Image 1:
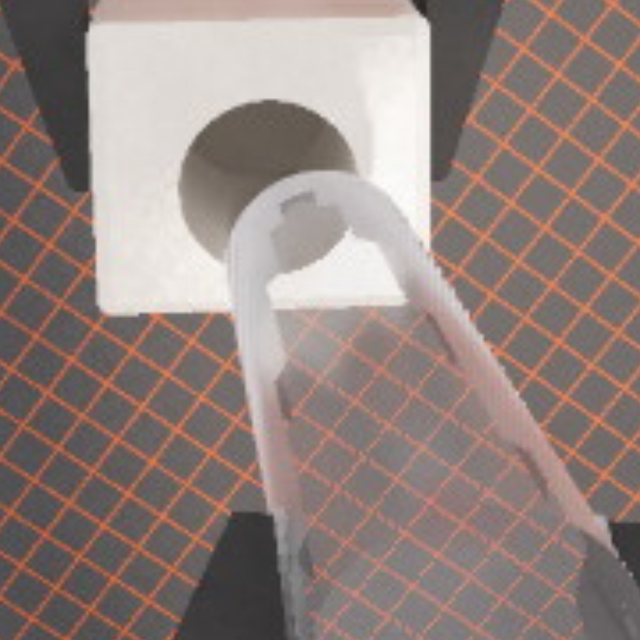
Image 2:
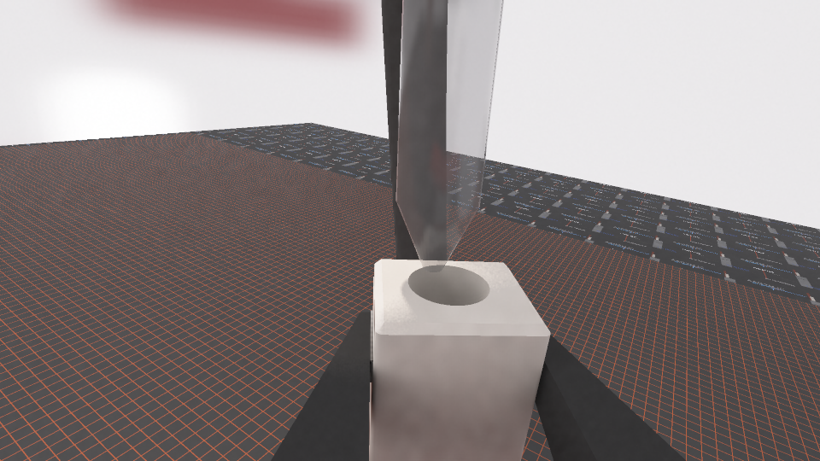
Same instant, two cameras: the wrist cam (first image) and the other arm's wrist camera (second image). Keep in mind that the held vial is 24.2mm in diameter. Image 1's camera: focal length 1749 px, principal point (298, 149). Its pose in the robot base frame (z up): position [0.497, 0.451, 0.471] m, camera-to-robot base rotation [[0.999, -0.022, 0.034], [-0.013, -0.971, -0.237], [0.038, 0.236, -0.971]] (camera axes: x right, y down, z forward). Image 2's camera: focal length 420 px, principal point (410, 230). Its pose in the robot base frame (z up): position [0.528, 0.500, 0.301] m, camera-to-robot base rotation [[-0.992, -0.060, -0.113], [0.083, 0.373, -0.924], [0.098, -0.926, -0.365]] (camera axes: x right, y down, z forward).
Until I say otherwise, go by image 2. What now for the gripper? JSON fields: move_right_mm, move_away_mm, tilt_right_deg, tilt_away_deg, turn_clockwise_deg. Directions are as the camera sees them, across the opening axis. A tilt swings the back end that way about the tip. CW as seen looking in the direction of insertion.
{"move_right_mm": 5.4, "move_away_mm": -2.9, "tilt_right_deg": 1, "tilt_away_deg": 2, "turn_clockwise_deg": 0}
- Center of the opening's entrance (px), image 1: (269, 188)
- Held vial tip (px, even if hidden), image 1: (305, 222)
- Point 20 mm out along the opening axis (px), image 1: (277, 229)
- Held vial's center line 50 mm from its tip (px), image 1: (350, 337)
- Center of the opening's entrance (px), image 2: (448, 283)
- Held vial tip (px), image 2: (432, 267)
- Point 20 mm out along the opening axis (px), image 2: (456, 222)
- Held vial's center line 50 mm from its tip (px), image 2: (445, 99)
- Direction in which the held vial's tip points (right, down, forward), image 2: [-0.04, 0.92, 0.40]
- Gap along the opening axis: 3.3 mm
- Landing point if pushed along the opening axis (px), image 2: (431, 277)
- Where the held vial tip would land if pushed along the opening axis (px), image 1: (303, 215)
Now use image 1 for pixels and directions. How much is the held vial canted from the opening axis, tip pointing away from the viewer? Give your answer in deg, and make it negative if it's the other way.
1
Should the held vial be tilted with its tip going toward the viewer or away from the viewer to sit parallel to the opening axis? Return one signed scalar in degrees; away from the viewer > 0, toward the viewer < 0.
-1
